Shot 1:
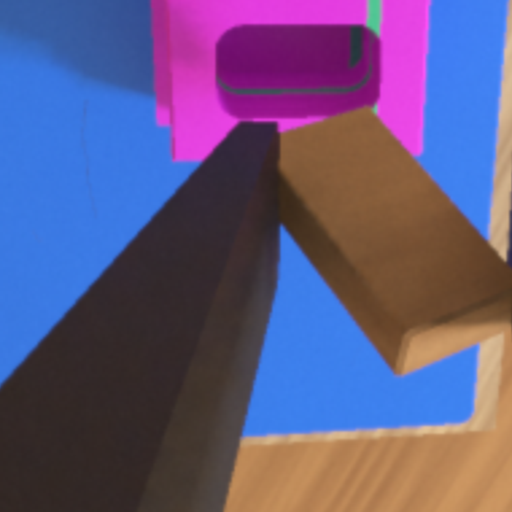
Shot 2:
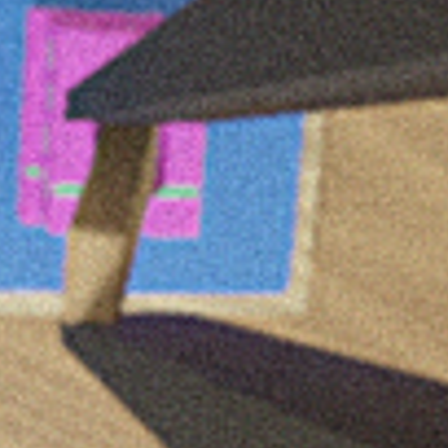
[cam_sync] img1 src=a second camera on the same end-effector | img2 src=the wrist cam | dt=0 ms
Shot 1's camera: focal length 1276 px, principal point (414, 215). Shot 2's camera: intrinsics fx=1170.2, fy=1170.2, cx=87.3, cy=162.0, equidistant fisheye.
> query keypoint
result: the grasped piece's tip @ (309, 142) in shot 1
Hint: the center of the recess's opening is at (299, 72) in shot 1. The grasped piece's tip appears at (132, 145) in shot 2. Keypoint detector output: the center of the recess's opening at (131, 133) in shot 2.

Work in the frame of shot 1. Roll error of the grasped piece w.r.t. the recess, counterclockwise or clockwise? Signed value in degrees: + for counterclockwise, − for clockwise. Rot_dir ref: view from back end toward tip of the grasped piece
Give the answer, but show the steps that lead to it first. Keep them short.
Across its tip, its midline runs from (254, 159) to (361, 126)
Matched to the recess, that would run from (254, 159) to (361, 126)
So it's rolled about 0°
Answer: 0

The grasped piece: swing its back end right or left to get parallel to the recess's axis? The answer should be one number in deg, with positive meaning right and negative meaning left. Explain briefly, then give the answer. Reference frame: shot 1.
Tip at (309, 142)
20 mm back along its center line: (412, 269)
If it were straight, that would be at (328, 231)
The difference has a component of 75.4 px right
At about 10.52 px/mm, that's 75.4 / 10.52 = 7.2 mm
Its back end leans asin(7.2 / 20) = 21° that way, so its tip points left
Answer: -21

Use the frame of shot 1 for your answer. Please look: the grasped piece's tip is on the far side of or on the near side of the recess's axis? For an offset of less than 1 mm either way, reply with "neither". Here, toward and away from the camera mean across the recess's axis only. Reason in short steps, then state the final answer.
Shot 1: tip at (309, 142), recess at (299, 72)
Shot 2: tip at (132, 145), recess at (131, 133)
Let g be the gap along the axis, d the offset away from shot 1's camera, and s the offset to the right in shot 1
s ≈ -0.7 mm
In shot 1 it looks 7.5 mm out along the axis: 0.37 g + 0.93 d + 0.01 s = 7.5
In shot 2 it looks 1.0 mm out along the axis: 0.24 g - 0.73 d + 0.64 s = 1.0
Solving: g = 13.8 mm, d = 2.6 mm
Answer: Far side

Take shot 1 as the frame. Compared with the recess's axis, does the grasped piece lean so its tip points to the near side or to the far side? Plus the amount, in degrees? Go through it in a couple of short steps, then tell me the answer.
Tip at (309, 142)
20 mm back along its center line: (412, 269)
If it were straight, that would be at (328, 231)
The difference has a component of 71.5 px to the far side
At about 9.11 px/mm, that's 71.5 / 9.11 = 7.8 mm
Its back end leans asin(7.8 / 20) = 23° that way, so its tip points to the near side
Answer: Near side, 23 deg
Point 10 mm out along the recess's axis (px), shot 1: (307, 105)
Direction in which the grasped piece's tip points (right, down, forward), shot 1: [-0.55, -0.65, 0.53]
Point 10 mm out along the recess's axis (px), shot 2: (146, 143)
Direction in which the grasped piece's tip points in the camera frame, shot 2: [0.19, -0.55, 0.82]
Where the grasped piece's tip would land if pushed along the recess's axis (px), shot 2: (113, 132)
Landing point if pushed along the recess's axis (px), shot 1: (298, 93)
